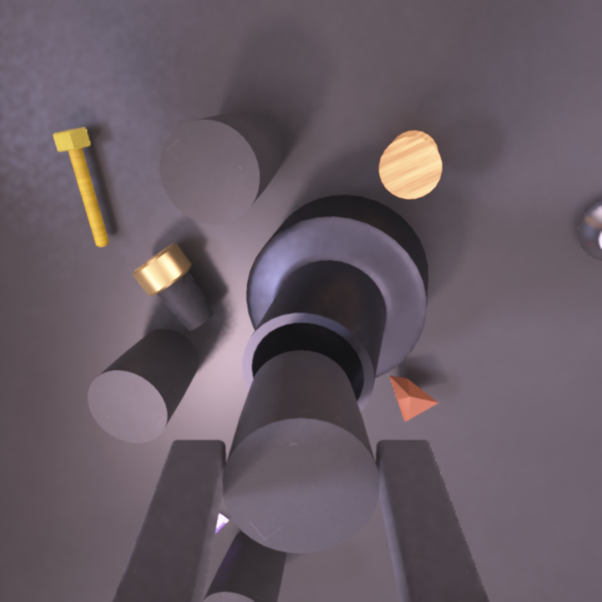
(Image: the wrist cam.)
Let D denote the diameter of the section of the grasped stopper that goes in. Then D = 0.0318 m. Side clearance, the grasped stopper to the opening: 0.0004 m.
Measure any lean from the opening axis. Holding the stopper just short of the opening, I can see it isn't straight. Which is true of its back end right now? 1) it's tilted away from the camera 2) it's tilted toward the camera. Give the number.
2
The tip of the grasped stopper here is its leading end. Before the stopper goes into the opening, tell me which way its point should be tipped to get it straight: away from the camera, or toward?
Toward
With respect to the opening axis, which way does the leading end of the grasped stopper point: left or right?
left
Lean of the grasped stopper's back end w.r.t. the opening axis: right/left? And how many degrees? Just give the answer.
right, 9 deg
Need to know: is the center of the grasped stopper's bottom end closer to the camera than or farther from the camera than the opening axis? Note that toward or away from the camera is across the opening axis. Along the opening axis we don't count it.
farther
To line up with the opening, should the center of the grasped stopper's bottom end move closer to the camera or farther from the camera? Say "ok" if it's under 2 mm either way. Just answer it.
closer
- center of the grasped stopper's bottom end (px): [300, 397]
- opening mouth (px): [306, 374]
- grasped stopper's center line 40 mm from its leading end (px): [300, 483]
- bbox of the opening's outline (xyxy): [251, 322, 363, 422]
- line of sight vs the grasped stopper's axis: 27 deg
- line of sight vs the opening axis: 33 deg
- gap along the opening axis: 6.7 mm
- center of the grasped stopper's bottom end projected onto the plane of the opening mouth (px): [305, 385]
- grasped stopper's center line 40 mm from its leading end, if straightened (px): [263, 495]
